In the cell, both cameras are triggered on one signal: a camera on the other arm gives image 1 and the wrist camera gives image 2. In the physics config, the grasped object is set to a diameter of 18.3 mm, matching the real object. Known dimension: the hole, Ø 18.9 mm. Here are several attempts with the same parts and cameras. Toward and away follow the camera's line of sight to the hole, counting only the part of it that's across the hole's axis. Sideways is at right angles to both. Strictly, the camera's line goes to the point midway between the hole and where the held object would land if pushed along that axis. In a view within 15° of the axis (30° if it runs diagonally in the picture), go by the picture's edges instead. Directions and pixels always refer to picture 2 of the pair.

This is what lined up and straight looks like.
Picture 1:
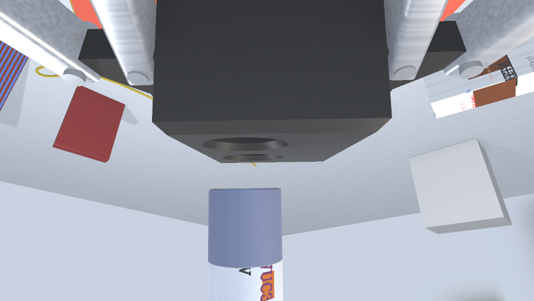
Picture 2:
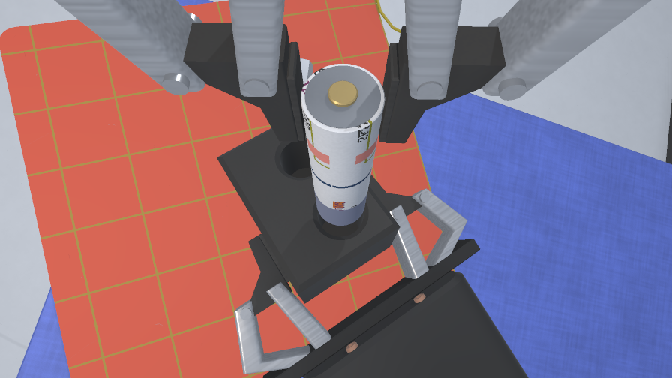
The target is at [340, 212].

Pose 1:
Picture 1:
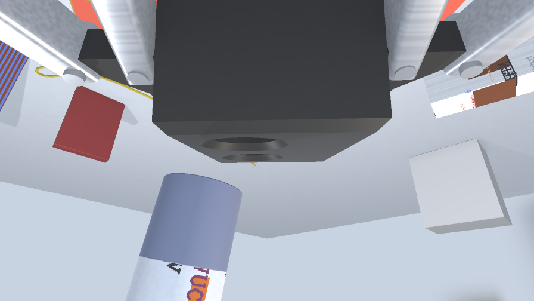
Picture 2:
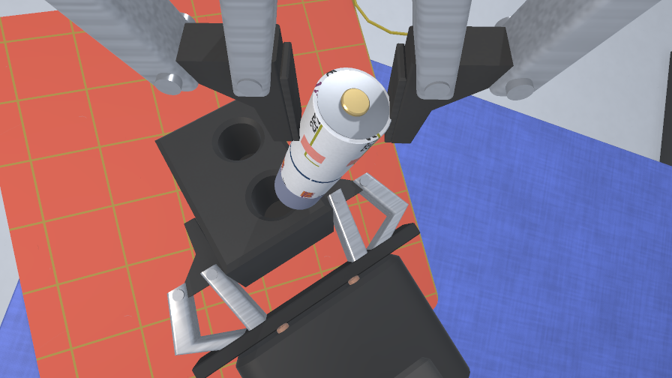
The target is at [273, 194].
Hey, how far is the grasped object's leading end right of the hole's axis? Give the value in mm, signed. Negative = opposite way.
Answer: 10

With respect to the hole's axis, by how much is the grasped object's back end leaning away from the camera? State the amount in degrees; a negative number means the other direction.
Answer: -12

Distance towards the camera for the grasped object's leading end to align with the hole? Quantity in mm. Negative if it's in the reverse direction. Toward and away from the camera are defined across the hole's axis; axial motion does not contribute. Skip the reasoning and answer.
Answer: -5

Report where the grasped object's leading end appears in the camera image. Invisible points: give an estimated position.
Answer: [298, 186]

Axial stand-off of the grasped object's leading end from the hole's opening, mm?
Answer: 10 mm

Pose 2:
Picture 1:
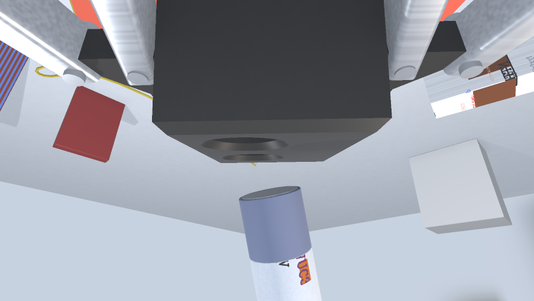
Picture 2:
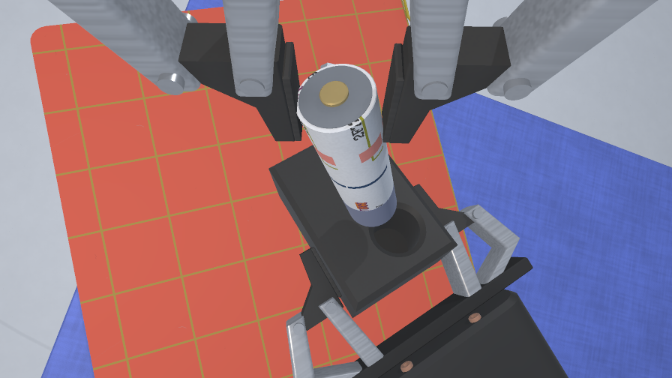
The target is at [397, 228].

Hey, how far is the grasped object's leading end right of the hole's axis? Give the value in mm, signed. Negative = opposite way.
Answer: -12

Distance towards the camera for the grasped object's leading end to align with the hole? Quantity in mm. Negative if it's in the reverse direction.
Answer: 2

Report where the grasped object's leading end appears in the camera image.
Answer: [372, 203]

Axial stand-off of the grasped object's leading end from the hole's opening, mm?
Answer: 12 mm

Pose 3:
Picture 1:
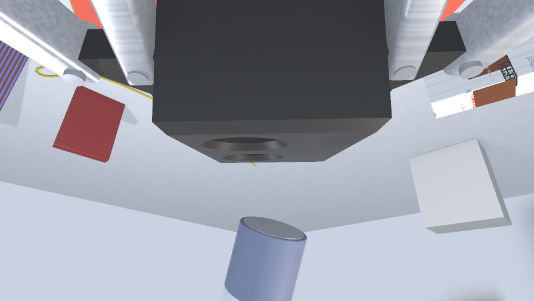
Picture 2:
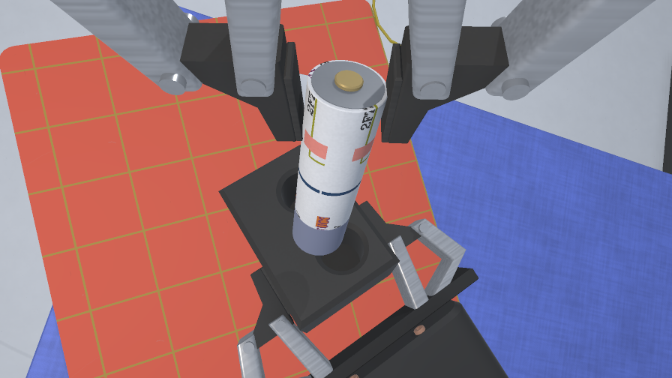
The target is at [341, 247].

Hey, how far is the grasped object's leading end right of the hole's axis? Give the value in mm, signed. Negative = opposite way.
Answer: -9

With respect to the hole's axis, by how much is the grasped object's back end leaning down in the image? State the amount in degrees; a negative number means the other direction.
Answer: -14

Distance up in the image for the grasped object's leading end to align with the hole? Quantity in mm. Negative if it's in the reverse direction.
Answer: 0

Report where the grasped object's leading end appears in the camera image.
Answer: [318, 232]

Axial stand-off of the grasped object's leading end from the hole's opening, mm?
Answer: 21 mm
